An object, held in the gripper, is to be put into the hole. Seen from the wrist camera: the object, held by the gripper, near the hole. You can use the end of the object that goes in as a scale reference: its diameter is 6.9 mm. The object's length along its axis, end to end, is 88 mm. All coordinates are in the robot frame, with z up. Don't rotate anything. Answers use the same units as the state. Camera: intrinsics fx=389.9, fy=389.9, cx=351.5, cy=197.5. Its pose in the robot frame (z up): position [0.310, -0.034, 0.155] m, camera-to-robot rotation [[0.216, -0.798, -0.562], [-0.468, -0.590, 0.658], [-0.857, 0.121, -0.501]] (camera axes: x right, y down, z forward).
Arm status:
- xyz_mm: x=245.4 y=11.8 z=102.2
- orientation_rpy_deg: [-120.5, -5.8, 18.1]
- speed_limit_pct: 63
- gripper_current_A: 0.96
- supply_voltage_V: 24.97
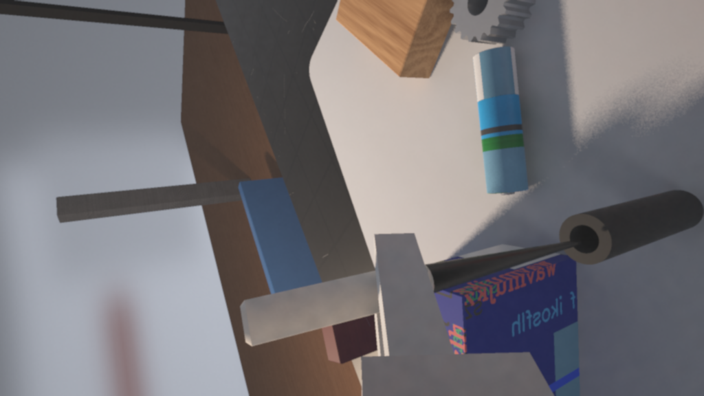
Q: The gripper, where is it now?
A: x=245.4 y=11.8 z=102.2

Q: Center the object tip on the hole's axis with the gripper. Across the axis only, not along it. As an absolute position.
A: x=245.2 y=12.4 z=102.2
